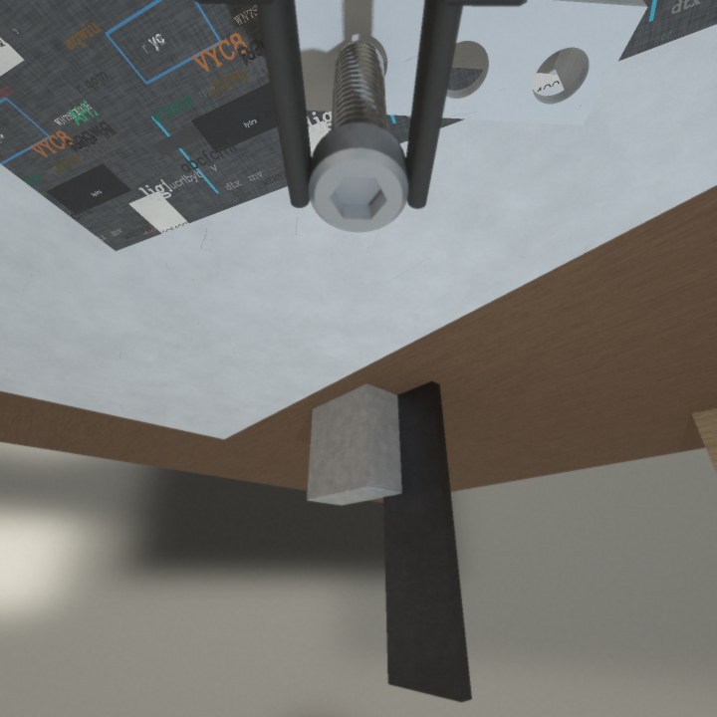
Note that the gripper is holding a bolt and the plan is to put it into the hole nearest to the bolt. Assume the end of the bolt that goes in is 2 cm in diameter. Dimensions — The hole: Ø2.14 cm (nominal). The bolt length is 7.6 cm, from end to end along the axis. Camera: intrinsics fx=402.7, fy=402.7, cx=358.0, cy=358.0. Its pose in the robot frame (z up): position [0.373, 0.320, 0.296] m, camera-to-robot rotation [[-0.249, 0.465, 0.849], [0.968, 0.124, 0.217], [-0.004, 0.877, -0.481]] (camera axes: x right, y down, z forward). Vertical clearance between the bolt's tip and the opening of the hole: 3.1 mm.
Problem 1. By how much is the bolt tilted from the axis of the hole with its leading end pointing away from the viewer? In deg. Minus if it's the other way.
0
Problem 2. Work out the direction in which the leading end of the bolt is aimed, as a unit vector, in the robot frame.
[0.00, 0.00, -1.00]
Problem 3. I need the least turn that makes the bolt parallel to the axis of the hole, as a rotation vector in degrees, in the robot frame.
[0, 0, 0]
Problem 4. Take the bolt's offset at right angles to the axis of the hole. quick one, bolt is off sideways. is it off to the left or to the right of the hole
to the left
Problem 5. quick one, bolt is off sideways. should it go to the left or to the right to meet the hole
to the right
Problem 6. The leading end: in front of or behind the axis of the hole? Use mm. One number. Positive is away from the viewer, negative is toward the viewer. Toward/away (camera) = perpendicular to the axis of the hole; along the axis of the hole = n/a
-1
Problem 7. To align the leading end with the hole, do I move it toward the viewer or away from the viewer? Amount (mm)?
away, 1 mm
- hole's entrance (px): (361, 65)
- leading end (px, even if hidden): (359, 67)
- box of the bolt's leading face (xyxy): [336, 41, 381, 91]
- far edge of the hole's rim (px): (361, 93)
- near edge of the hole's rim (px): (361, 33)
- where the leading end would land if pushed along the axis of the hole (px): (359, 63)
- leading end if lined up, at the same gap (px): (361, 69)
